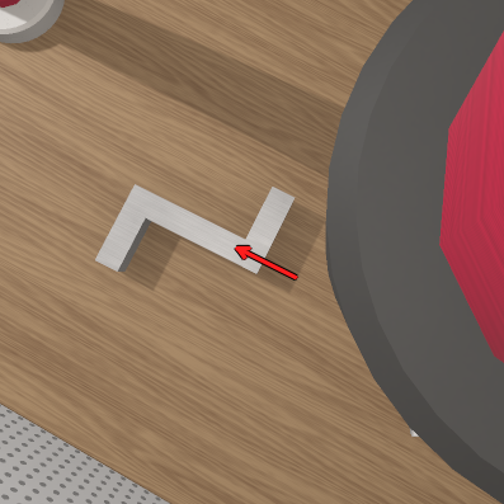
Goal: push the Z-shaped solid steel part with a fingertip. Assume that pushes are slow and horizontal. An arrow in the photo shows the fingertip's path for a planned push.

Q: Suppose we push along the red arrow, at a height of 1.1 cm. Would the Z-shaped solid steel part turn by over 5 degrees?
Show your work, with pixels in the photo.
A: The push goes from (295, 277) to (237, 248).
In the photo, it goes mostly left.
The center of mass is at (197, 230).
The push's line passes through the center of mass.
Pushing left, through the center of mass, slides it with almost no turn.
Answer: No.
